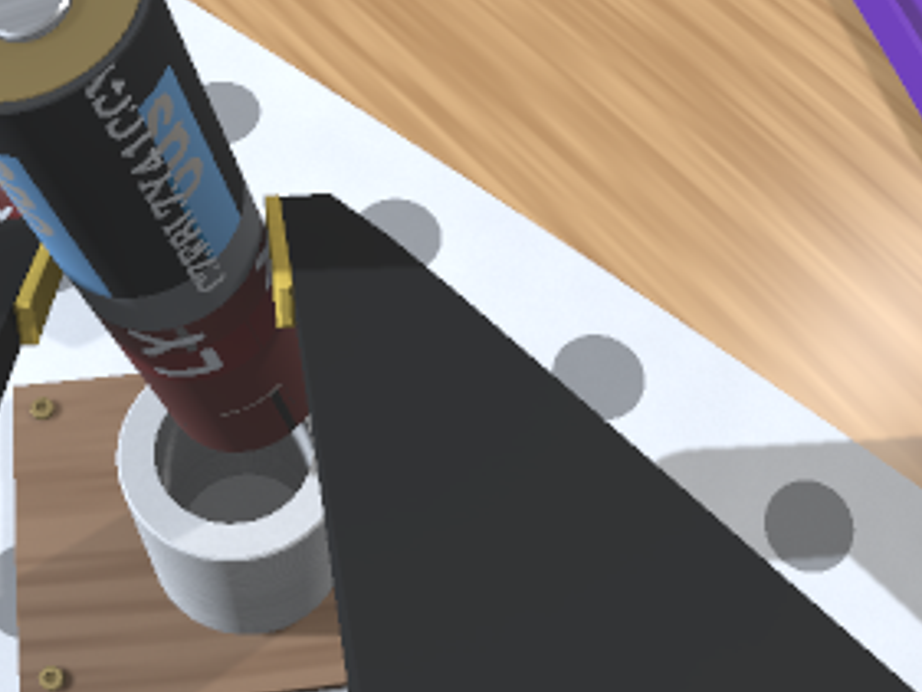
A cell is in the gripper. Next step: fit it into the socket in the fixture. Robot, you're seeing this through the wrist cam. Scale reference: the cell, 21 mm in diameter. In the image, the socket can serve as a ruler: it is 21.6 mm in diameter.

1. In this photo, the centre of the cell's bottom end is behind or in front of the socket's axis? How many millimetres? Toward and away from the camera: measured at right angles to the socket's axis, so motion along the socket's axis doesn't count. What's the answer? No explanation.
5.6 mm behind

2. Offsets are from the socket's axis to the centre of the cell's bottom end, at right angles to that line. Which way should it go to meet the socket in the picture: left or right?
Left

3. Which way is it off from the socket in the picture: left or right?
Right

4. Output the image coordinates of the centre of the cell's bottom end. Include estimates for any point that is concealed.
(244, 379)

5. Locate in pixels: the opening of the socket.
(233, 449)

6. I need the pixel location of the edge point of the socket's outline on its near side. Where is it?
(243, 523)

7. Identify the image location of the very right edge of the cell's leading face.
(322, 360)

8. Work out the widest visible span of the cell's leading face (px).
161

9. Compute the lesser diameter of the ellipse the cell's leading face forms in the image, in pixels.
138

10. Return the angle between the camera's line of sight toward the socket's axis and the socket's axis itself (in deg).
24

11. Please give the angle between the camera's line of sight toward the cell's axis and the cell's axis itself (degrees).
30

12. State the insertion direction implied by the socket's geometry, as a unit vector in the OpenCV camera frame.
[0.06, 0.60, 0.80]

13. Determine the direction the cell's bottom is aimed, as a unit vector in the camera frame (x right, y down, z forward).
[0.26, 0.57, 0.78]

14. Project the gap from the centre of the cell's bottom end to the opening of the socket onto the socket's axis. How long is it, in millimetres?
9.5 mm

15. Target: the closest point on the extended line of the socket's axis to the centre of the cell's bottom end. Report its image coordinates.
(228, 420)

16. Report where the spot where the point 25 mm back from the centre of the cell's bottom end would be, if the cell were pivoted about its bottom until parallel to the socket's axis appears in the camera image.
(232, 277)

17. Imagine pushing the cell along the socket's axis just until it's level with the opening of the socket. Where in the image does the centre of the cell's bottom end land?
(248, 410)
